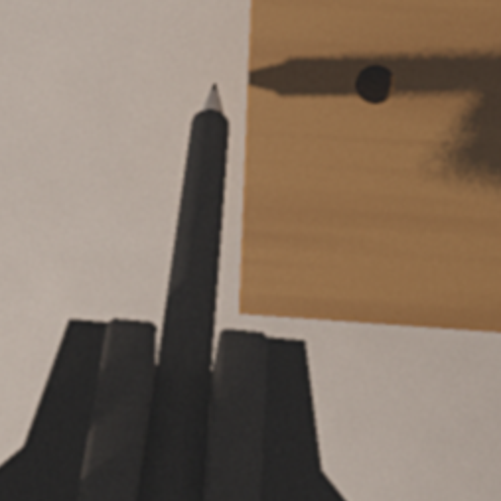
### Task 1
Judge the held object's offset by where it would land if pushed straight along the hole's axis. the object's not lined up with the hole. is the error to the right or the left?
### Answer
to the left
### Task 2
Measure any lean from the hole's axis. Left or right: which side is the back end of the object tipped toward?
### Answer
Right
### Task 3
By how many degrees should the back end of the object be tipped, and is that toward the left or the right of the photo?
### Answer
3°, toward the left.
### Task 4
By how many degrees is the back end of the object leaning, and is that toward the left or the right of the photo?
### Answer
3°, toward the right.
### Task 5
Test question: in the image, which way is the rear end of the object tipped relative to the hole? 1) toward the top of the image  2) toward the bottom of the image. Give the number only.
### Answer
2
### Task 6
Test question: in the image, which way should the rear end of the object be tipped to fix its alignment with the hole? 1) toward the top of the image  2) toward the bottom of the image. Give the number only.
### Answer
1
